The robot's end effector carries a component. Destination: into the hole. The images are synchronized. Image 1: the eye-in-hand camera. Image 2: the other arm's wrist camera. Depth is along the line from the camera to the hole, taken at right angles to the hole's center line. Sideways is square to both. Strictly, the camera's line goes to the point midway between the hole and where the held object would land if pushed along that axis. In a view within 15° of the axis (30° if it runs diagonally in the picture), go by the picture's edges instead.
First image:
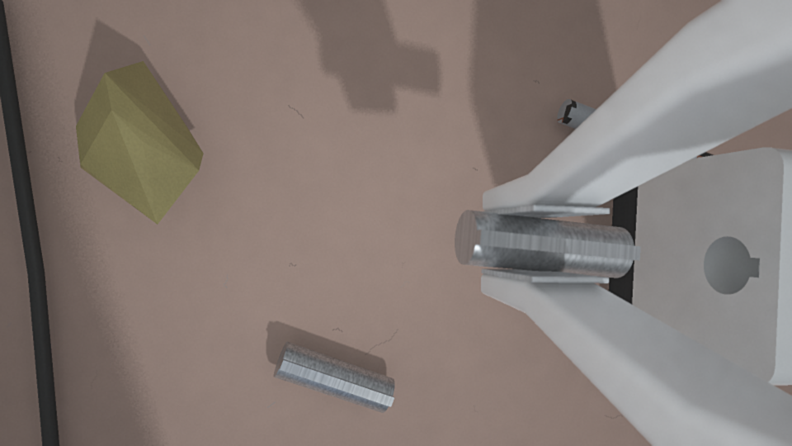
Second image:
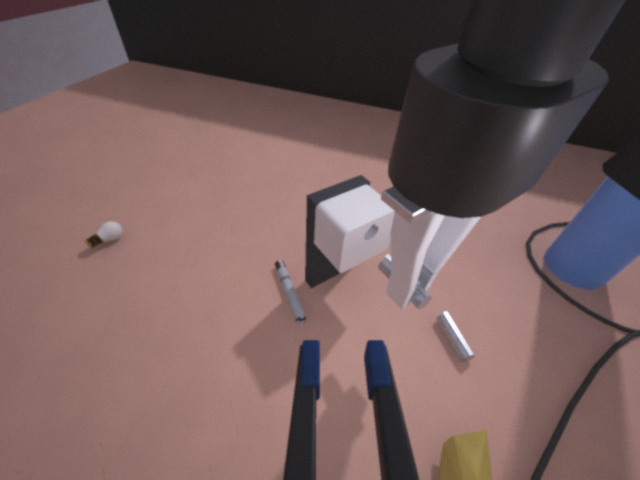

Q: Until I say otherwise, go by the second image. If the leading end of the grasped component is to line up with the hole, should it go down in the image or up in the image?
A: up
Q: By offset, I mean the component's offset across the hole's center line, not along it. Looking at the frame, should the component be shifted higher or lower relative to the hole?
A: Higher
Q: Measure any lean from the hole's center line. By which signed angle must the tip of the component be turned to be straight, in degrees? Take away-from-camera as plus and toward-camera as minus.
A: -3°
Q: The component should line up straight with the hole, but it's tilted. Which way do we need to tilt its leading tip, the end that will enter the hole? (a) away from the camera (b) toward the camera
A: b
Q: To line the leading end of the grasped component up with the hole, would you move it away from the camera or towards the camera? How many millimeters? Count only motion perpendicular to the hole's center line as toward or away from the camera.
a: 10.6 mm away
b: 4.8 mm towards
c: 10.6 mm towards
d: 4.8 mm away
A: c
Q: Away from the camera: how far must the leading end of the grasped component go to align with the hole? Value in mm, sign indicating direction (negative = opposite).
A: -10.6
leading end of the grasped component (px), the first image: (616, 252)
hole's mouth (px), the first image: (726, 265)
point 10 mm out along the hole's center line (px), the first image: (695, 263)
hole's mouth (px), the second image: (371, 233)
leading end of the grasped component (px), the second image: (384, 262)
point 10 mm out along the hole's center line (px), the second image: (379, 240)
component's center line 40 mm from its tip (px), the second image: (418, 296)
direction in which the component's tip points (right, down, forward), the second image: [-0.53, -0.61, 0.59]
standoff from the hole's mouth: 23.4 mm
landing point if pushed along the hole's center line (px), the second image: (367, 245)
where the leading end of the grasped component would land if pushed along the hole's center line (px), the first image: (685, 256)
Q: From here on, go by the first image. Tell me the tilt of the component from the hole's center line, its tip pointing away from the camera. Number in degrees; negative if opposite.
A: +2
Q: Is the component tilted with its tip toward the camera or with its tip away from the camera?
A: It's tilted 2° with its tip away from the camera.
